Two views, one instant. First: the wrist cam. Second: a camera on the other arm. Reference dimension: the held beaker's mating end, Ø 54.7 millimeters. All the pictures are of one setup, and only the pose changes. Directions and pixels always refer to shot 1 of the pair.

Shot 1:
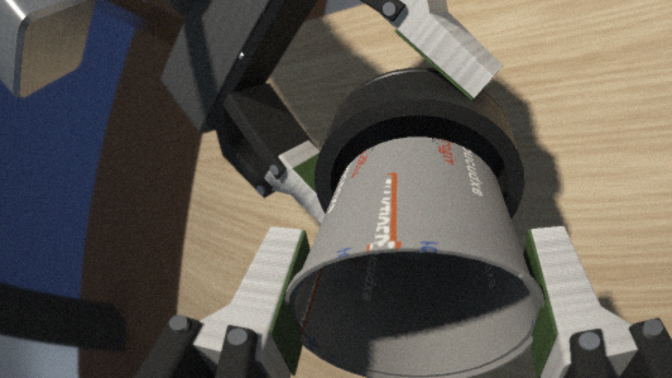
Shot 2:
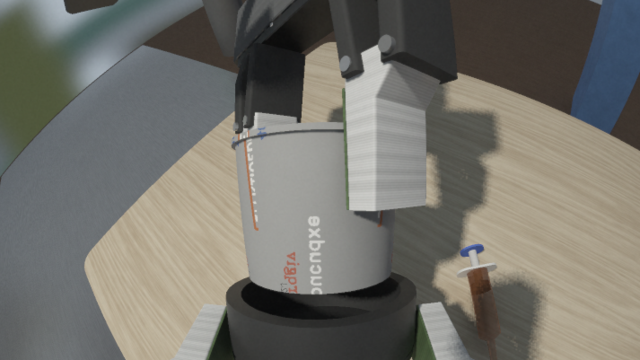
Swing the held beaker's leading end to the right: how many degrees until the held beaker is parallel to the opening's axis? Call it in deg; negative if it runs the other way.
0.0

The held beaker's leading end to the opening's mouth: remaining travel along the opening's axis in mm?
7 mm

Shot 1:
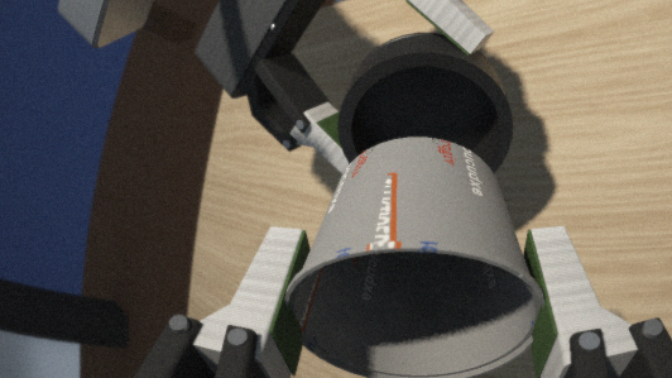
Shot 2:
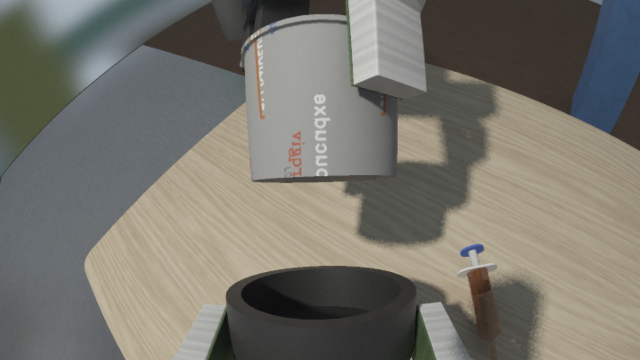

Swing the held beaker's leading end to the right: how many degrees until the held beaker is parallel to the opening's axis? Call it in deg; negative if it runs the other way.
0.0

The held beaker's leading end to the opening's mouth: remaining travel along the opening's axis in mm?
42 mm

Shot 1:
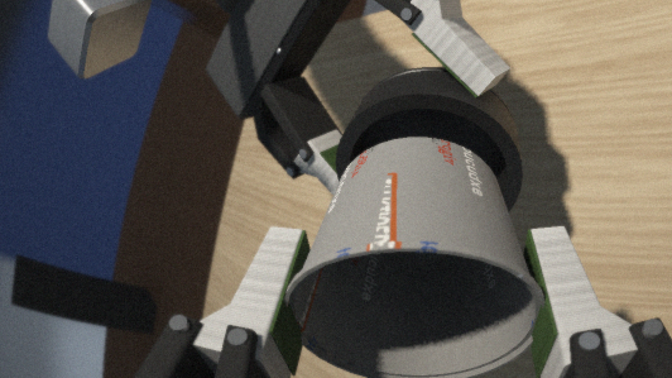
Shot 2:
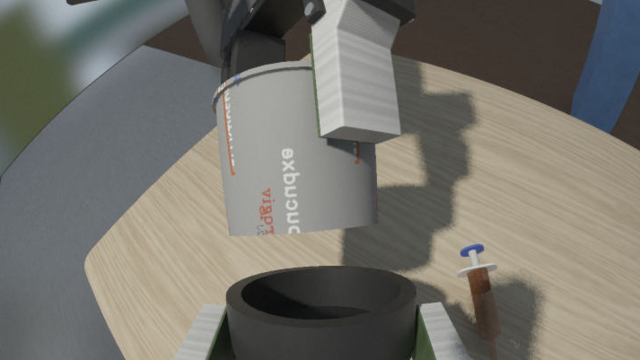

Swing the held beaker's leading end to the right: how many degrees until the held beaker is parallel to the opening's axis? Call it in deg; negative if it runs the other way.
6.6

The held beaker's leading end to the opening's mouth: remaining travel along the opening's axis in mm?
24 mm
